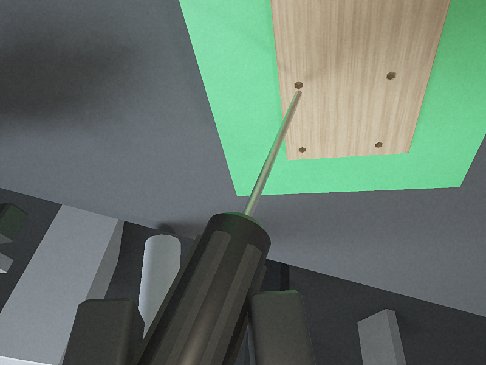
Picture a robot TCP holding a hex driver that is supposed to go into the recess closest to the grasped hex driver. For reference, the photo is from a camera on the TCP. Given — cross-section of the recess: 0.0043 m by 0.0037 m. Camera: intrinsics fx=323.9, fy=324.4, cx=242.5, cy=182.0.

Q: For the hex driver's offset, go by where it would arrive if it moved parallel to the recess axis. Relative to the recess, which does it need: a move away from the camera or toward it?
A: away
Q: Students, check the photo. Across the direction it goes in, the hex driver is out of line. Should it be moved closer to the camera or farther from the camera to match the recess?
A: Farther
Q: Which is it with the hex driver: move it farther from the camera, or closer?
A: Move it farther from the camera, 2.0 mm.
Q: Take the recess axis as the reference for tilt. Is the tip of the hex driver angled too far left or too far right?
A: Too far right
